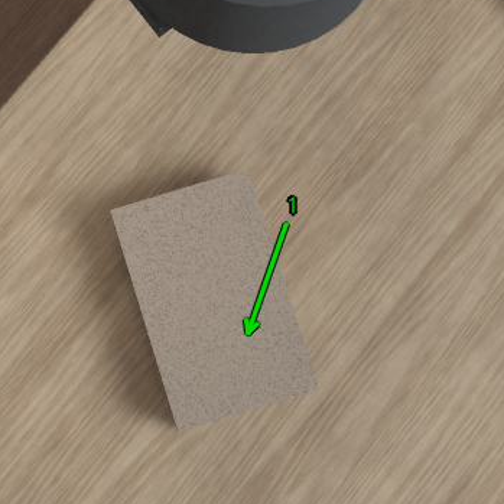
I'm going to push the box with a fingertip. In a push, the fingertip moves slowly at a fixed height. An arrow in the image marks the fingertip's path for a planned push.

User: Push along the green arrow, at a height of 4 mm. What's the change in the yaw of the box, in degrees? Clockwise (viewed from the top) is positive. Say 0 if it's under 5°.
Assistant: 16

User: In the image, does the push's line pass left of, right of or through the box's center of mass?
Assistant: Right of it

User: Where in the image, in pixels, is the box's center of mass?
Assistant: [211, 301]

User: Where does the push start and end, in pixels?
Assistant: From [286, 224] to [248, 333]
